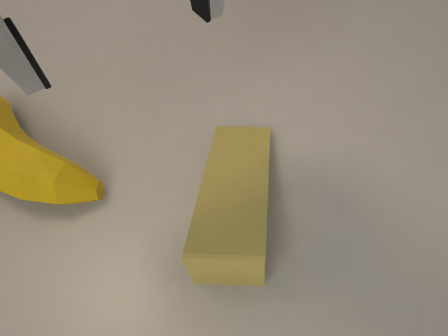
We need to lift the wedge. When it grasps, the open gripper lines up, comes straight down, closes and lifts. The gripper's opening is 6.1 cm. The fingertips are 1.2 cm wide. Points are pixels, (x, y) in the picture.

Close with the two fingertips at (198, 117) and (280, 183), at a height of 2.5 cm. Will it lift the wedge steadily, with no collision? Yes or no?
No
